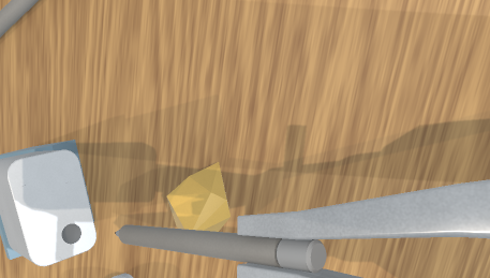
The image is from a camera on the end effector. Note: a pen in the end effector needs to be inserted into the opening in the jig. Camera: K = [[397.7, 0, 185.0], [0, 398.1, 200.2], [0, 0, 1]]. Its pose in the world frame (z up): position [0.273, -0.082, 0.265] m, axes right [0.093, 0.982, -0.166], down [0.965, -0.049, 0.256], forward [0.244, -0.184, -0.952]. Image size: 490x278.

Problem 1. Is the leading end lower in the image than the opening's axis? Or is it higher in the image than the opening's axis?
Higher
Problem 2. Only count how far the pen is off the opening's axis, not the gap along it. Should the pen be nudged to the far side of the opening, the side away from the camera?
No
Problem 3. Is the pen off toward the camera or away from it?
away
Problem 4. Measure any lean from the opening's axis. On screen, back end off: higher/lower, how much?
Higher, 5°
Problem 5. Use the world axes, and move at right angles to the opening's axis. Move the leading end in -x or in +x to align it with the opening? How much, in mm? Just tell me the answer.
-x, 5.1 mm
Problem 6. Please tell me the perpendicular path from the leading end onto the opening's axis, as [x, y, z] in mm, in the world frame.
[-5.1, -15.6, 16.8]
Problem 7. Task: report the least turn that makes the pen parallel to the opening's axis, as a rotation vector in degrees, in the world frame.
[2, 3, -3]
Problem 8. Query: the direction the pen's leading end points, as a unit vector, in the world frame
[0.14, -0.75, -0.64]
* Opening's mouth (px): [71, 233]
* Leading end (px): [115, 233]
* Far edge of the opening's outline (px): [80, 236]
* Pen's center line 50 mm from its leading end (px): [166, 238]
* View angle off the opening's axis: 24°
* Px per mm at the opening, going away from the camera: 1.7
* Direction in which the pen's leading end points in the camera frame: [-0.62, 0.01, 0.78]
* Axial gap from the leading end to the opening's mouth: 6.1 mm
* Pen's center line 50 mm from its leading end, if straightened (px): [165, 248]
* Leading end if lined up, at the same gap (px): [76, 235]
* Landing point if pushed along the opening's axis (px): [110, 231]
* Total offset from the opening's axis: 23.5 mm
